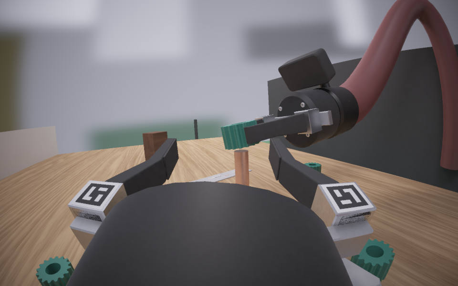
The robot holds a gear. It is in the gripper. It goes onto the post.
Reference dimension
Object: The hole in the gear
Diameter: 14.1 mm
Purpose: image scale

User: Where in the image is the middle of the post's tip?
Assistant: [241, 150]

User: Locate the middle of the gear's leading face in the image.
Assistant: [242, 145]

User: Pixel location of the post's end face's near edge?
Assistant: [241, 152]

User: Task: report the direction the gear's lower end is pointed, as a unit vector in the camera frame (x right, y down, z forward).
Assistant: [0.21, 0.97, 0.14]

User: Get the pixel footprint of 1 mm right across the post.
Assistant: 1.1

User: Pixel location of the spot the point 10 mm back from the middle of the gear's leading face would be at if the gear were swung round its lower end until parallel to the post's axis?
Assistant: [242, 134]

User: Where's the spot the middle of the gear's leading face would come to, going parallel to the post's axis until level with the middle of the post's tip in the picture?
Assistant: [243, 151]

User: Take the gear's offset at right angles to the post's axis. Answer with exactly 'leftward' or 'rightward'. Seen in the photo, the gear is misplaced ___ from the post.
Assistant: rightward

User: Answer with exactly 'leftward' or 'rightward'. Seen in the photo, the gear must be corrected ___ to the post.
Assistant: leftward

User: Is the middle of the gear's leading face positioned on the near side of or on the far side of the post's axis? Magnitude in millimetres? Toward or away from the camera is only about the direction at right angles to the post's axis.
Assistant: Can't tell exactly from this view: probably between 18.0 mm to the near side and 2.0 mm to the far side. I'd look again from closer, or from another side.

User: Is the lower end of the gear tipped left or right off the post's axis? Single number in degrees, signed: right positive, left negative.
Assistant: 9.3
